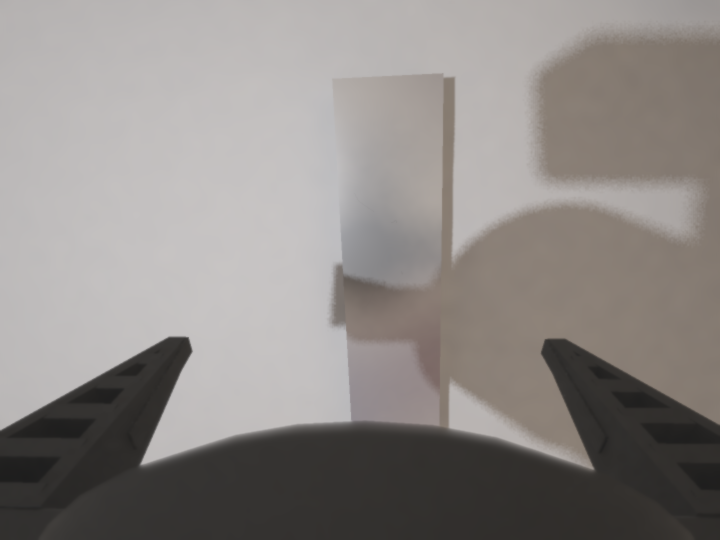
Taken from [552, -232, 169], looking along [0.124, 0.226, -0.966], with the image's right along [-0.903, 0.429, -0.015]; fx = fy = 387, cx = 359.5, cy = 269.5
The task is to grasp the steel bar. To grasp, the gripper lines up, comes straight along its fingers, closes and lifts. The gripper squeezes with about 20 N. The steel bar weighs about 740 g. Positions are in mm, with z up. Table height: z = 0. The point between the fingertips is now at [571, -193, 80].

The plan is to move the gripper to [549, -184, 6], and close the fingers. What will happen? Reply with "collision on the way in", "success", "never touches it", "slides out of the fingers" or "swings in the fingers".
success

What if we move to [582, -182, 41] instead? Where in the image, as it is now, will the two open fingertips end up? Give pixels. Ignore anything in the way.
[228, 333] and [473, 334]

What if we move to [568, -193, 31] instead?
[253, 283] and [489, 284]

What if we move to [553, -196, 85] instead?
[238, 312] and [620, 314]
